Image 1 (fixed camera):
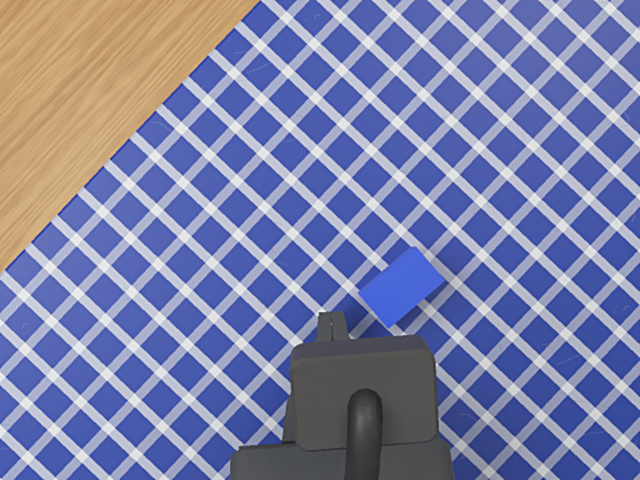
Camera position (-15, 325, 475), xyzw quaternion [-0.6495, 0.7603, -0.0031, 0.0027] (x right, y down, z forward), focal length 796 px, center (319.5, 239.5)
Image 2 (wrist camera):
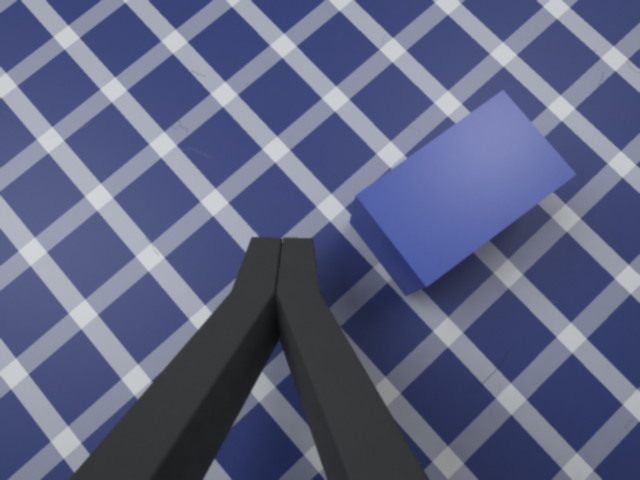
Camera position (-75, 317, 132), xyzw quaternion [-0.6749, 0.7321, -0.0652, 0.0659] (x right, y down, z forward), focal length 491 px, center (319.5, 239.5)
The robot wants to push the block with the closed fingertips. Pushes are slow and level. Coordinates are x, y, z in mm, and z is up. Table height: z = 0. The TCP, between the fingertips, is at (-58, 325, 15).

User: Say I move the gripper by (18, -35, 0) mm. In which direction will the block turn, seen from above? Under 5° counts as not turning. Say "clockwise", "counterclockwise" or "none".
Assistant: clockwise

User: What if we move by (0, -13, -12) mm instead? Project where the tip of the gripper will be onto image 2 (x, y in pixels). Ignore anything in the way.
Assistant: (336, 265)
